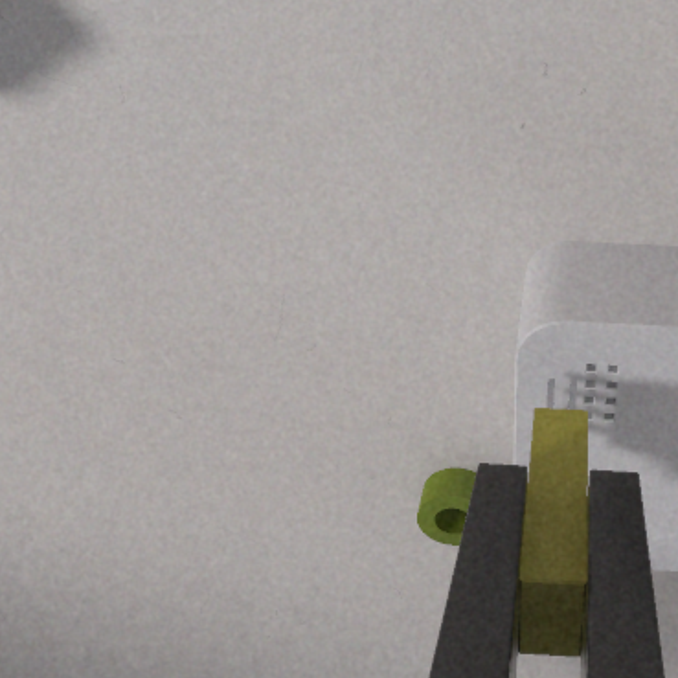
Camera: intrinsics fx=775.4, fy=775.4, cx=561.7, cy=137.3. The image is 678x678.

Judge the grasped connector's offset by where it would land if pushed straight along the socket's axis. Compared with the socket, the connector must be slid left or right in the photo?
Right
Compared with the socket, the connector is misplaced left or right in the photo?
Left
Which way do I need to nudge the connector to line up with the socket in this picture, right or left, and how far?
Right, 6.4 mm
